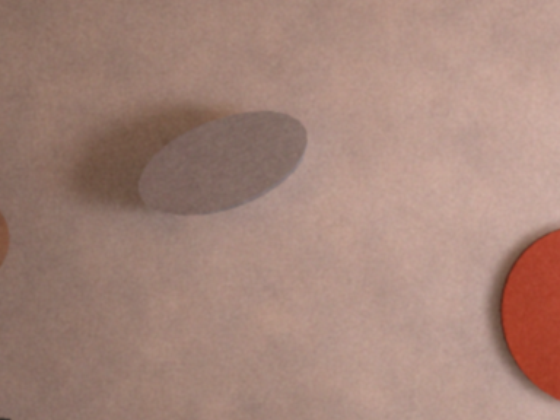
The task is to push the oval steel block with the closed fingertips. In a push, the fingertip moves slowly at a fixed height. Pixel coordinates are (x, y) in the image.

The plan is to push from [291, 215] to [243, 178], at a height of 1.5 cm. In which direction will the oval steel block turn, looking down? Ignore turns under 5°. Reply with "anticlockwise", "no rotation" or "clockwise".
no rotation
